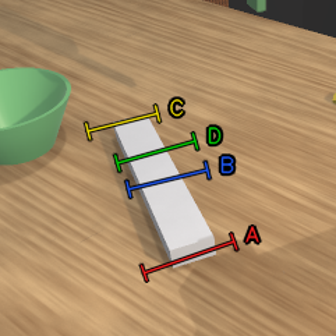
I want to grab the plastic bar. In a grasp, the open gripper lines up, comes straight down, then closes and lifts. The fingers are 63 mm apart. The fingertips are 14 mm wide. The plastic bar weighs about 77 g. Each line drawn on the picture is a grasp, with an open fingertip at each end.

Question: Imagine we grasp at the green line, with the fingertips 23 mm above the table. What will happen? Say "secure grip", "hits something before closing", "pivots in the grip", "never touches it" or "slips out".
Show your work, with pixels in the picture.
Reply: Open fingertips: [117, 163] and [195, 141]
Way in: clear.
Between the pads: nothing. They close 7 mm short of it.
Answer: never touches it
